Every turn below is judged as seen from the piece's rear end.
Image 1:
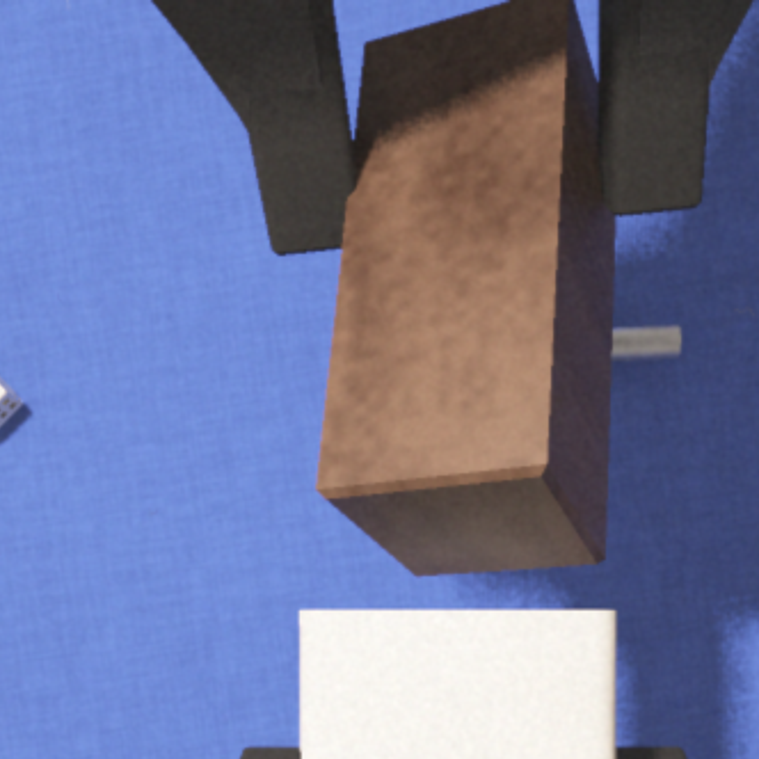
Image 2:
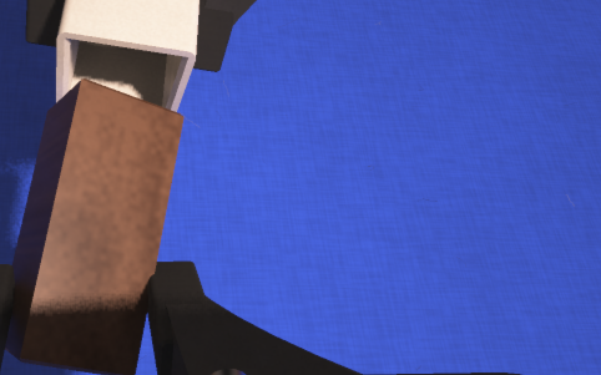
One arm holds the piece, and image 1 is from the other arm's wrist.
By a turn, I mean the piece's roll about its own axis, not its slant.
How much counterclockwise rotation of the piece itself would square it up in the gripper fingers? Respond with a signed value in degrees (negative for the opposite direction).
22

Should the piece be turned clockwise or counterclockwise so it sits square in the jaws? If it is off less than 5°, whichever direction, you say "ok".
Counterclockwise
